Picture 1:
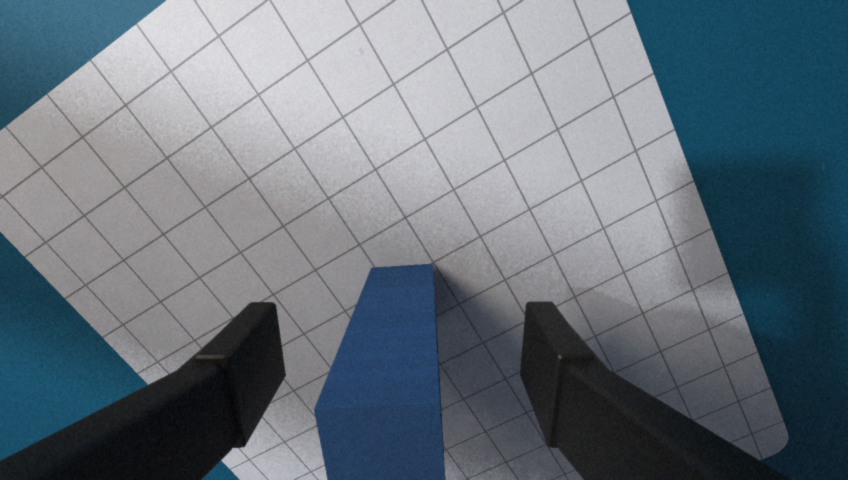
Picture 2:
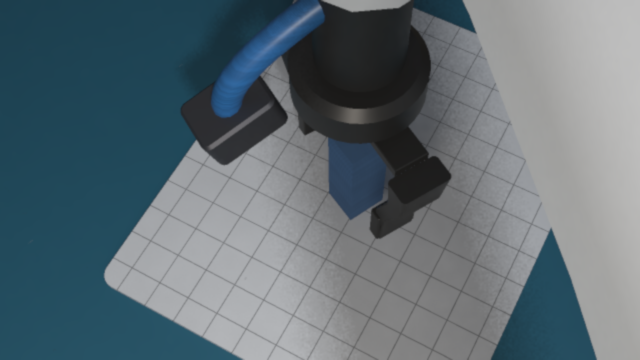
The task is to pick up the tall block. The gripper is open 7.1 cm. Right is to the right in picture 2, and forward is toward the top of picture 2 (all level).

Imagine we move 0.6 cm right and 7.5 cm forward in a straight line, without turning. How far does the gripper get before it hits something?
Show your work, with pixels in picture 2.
Path of the gripper's tip: (354, 171) to (361, 65)
Height above the table: 3.3 cm to 3.3 cm
After 3.0 cm, a finger hits the tall block at (373, 181).
Answer: About 3.0 cm
